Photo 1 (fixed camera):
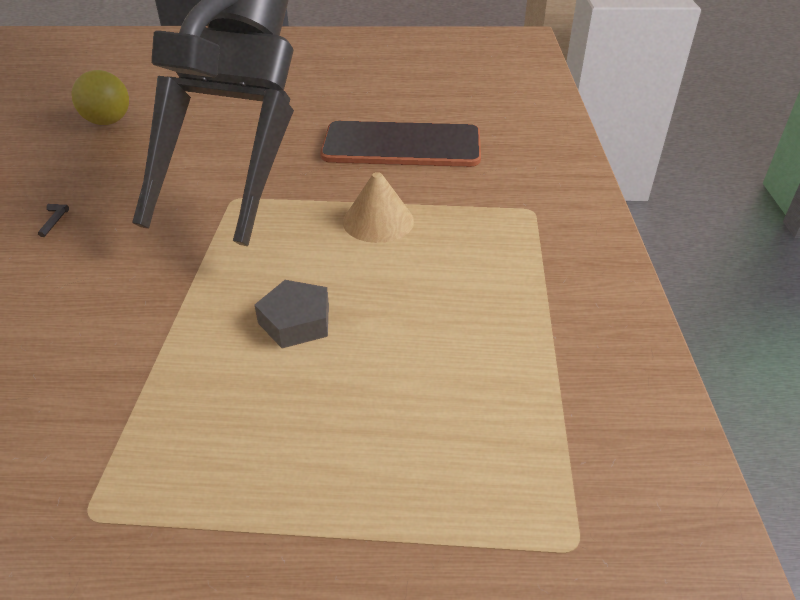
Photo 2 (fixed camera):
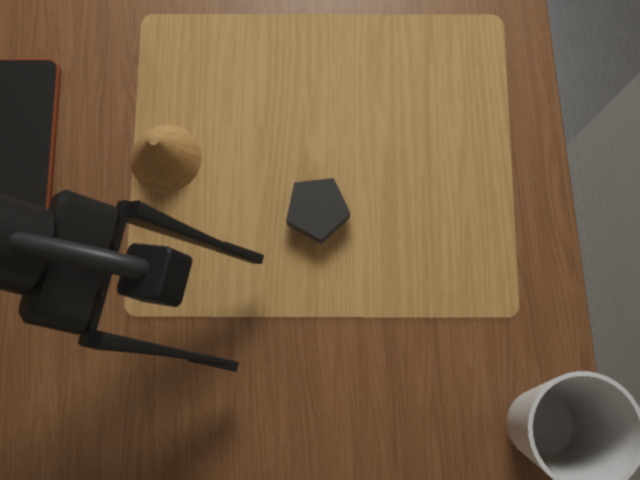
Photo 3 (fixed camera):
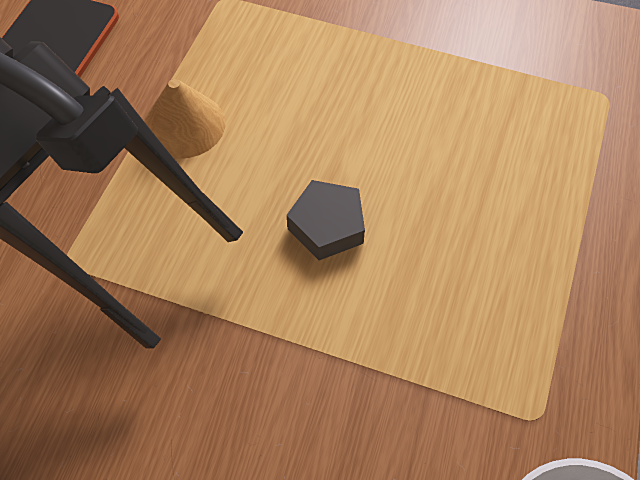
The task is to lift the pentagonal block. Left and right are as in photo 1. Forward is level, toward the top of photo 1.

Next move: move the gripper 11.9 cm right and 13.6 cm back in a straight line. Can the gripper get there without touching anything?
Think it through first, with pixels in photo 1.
Path of the gripper's tip: (189, 234) to (328, 360)
Height above the table: 3.5 cm to 3.5 cm
Nothing is in the way.
Answer: Yes.
